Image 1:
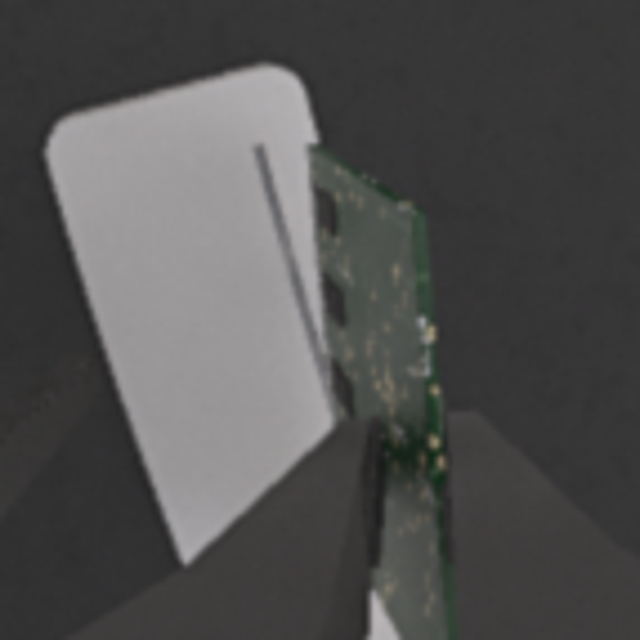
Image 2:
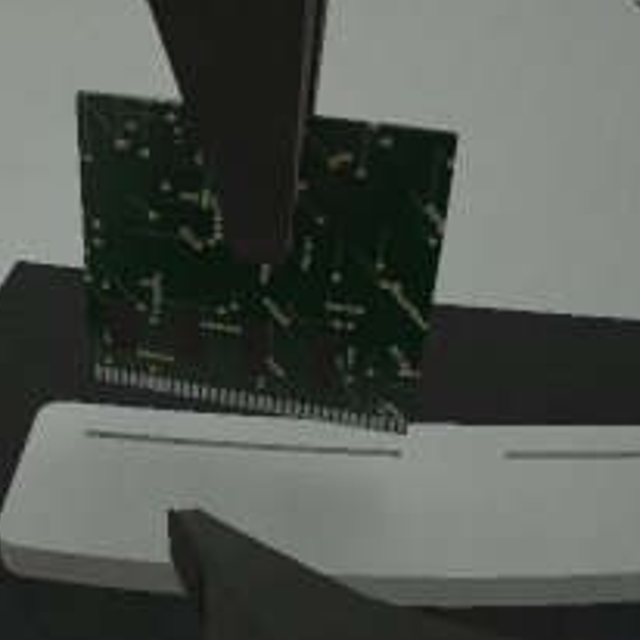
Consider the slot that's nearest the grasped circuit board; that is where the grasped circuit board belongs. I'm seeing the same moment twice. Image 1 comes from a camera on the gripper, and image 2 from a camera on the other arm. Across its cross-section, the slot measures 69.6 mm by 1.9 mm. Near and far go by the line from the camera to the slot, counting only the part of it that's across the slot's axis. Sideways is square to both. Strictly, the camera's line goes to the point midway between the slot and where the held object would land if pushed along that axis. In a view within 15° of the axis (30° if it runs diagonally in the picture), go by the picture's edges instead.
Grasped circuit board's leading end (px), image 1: (328, 348)
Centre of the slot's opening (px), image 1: (312, 335)
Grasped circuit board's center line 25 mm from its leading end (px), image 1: (361, 395)
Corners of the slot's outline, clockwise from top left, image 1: (254, 152), (264, 149), (369, 498), (359, 502)
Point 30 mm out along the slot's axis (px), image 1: (347, 388)
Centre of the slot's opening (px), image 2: (242, 445)
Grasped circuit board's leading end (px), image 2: (244, 405)
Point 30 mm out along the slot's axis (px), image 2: (250, 335)
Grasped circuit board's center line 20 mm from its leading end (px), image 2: (249, 329)
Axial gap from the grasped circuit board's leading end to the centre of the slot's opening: 10.6 mm
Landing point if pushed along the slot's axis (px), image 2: (241, 442)
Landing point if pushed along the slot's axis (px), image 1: (317, 332)
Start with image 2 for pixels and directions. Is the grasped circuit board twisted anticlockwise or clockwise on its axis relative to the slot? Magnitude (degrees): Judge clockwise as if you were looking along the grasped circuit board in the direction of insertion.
11 degrees clockwise
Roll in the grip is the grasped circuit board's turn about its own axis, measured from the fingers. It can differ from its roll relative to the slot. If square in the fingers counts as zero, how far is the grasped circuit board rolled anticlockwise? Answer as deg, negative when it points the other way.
0
